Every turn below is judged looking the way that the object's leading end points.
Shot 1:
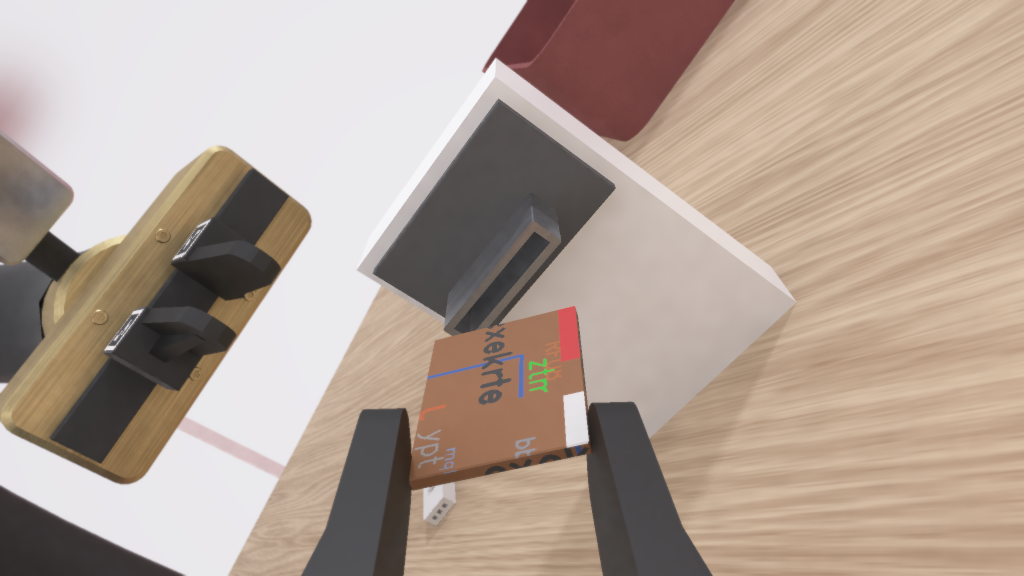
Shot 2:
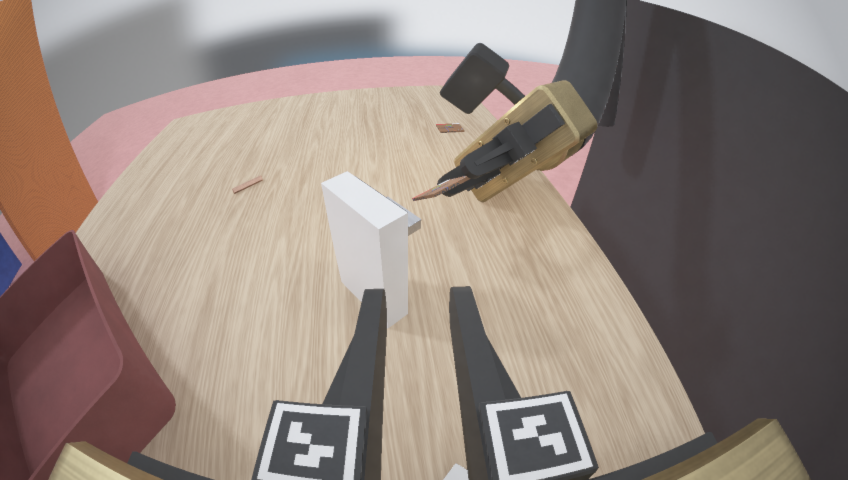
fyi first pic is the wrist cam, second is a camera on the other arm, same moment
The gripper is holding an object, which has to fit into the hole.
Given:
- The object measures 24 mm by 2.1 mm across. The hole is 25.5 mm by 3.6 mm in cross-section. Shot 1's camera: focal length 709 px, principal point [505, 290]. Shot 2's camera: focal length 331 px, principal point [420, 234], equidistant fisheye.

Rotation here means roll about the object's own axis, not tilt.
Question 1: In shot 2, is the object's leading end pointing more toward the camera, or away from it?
Toward
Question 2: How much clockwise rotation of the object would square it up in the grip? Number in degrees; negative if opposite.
17
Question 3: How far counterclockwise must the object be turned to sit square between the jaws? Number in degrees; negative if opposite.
-17
